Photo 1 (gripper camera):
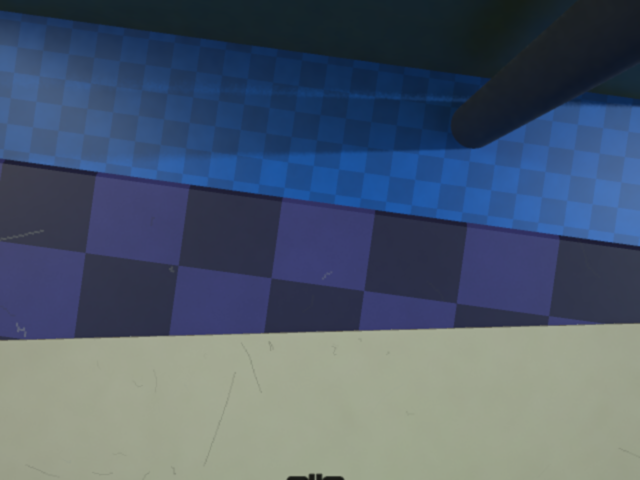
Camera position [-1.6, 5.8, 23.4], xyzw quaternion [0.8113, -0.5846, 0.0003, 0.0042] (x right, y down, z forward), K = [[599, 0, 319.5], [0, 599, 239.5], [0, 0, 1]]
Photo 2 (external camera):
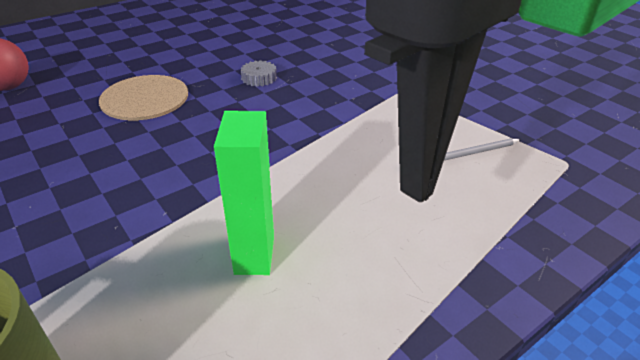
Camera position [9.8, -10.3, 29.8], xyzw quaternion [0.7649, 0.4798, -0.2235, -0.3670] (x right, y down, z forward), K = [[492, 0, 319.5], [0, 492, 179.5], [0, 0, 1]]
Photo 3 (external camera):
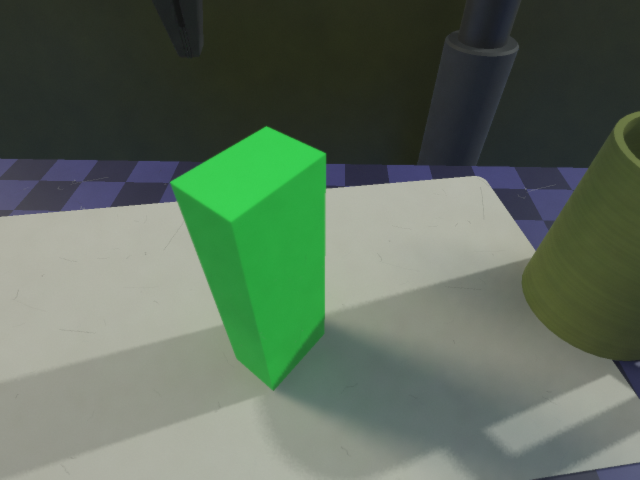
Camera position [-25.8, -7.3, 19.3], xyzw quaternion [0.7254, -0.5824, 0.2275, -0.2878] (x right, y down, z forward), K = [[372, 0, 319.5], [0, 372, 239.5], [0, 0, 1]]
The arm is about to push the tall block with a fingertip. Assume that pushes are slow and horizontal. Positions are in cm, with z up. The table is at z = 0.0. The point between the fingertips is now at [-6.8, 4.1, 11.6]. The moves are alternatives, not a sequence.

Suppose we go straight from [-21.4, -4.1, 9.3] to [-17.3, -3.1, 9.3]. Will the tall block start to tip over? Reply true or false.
true

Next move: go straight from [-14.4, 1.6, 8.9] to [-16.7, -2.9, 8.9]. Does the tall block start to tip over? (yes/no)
yes
